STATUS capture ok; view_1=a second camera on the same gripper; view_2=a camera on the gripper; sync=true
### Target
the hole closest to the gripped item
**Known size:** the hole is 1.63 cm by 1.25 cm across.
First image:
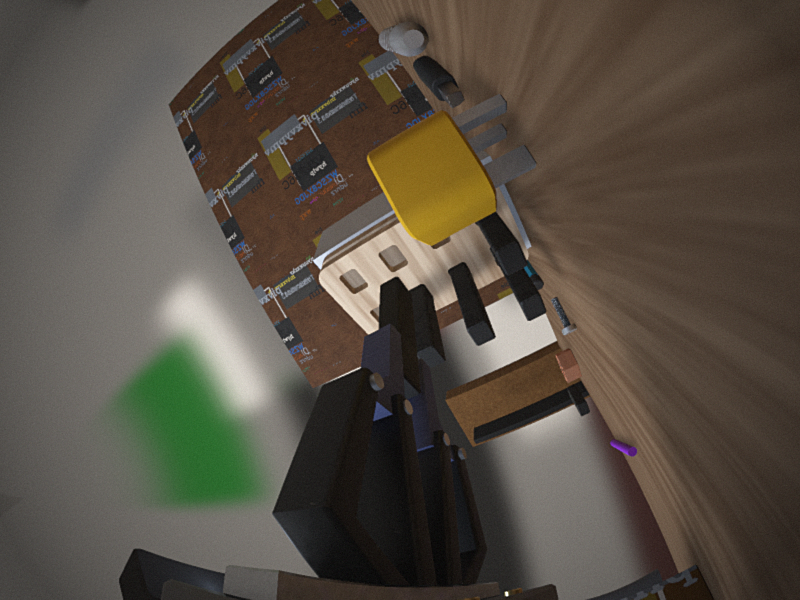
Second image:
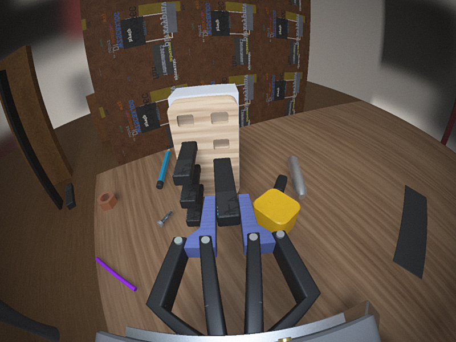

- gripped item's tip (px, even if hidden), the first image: [396, 290]
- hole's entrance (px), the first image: [393, 258]
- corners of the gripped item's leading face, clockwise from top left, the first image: [380, 285], [396, 276], [410, 295], [395, 303]
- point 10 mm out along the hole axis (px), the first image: [394, 267]
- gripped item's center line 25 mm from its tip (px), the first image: [397, 321]
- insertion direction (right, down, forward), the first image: [-0.05, -0.61, 0.79]
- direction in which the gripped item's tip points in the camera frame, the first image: [-0.03, -0.58, 0.82]
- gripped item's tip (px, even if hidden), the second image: [222, 162]
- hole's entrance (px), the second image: [221, 144]
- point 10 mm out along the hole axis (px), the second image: [221, 149]
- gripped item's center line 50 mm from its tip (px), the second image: [227, 205]
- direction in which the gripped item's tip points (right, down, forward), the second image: [-0.09, -0.61, 0.79]
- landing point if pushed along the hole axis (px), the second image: [221, 144]
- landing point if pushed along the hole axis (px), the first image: [393, 258]
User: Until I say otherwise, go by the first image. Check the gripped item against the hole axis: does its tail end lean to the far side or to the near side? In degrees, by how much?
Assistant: near side, 2°
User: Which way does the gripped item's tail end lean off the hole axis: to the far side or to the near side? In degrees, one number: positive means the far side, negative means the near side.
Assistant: -2
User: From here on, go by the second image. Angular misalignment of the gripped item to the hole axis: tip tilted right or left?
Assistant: left
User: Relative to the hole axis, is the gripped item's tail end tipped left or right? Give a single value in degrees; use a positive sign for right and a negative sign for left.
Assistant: 3
